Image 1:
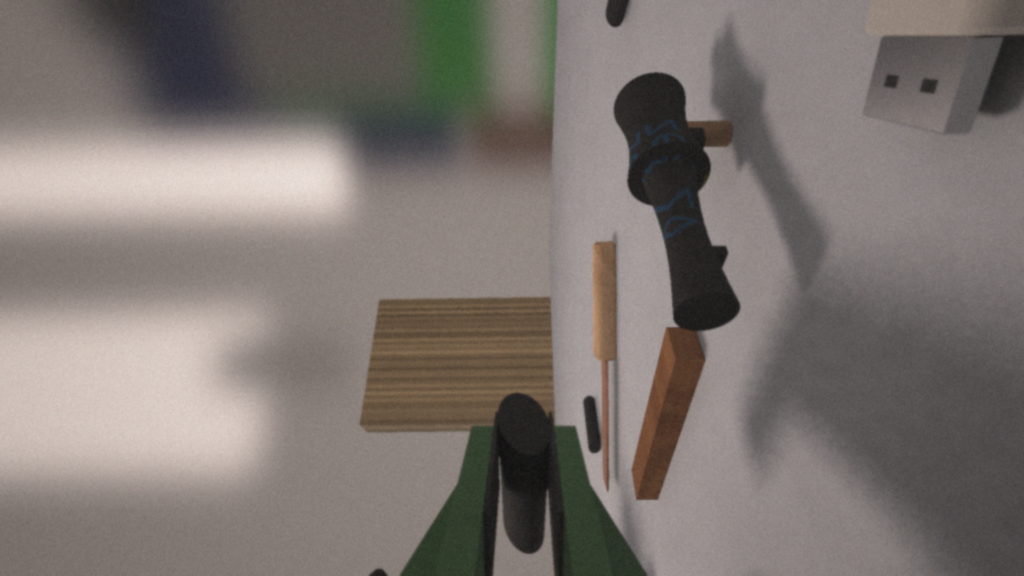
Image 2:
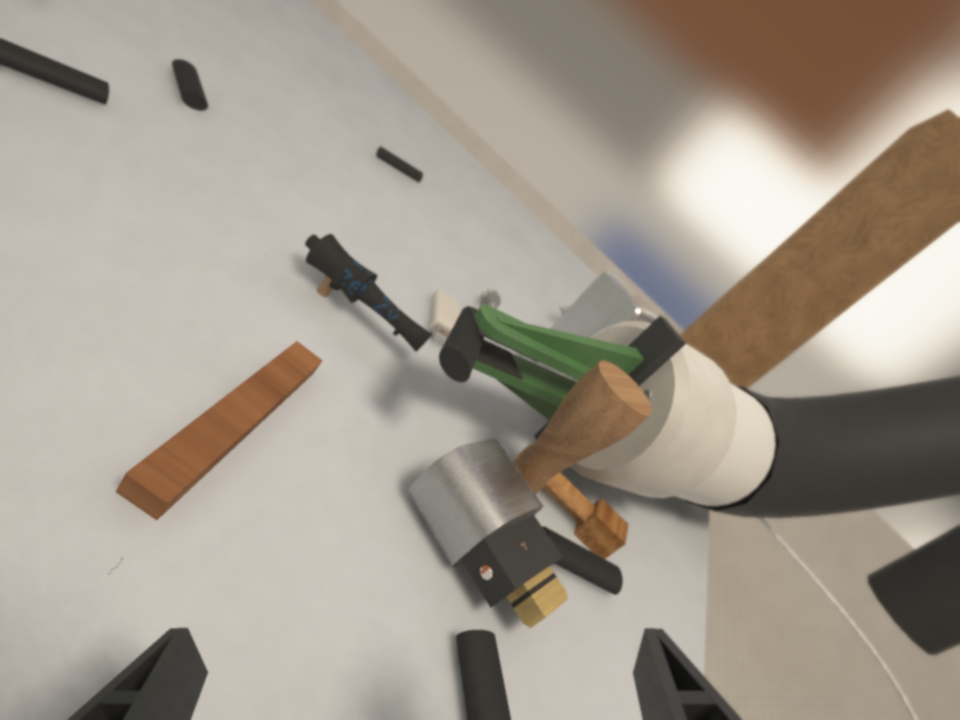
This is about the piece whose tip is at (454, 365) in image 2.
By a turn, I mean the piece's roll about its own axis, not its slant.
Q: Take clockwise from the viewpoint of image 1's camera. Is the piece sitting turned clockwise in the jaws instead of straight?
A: No
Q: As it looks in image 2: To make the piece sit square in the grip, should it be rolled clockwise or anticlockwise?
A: Anticlockwise
